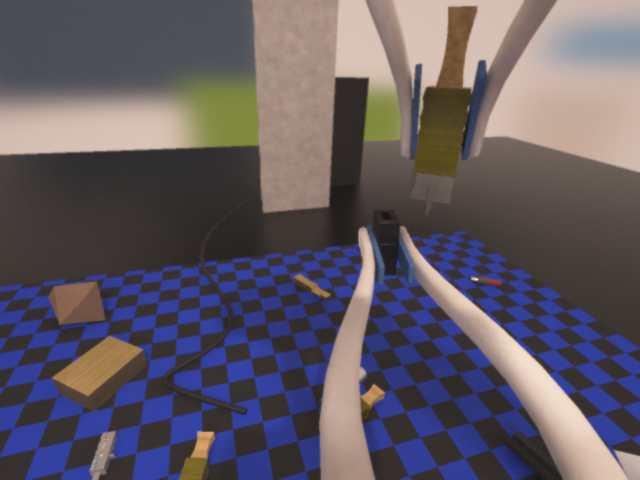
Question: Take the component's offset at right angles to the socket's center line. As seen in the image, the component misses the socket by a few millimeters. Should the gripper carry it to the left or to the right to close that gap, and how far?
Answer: To the left, 15.5 mm
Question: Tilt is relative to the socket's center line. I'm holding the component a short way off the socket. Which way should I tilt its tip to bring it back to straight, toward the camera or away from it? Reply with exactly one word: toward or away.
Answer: away
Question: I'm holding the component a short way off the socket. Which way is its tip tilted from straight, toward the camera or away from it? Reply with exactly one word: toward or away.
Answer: toward
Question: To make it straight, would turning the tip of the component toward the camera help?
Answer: No
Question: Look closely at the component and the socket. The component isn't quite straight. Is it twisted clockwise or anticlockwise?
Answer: clockwise
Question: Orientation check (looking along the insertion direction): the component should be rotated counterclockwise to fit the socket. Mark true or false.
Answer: True
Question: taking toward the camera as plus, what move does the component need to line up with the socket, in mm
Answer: +4.5 mm
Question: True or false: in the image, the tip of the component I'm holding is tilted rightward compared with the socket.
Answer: False
